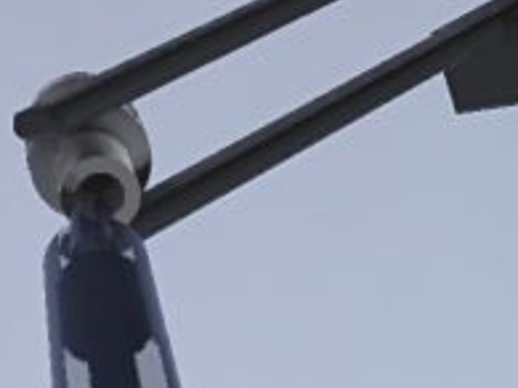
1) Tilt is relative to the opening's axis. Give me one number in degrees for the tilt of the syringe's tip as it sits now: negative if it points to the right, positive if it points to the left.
-2°

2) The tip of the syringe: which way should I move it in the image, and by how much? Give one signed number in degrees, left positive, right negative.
2°

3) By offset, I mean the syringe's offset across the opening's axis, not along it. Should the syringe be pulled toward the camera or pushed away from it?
pulled

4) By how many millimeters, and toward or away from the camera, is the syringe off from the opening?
1.8 mm away from the camera.

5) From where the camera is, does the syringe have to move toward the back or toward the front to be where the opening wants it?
front

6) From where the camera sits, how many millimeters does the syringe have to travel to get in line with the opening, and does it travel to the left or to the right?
2.1 mm, to the right

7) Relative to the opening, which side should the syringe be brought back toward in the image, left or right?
Right

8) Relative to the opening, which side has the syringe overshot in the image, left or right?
Left

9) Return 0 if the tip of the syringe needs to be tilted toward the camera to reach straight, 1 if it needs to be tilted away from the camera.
1
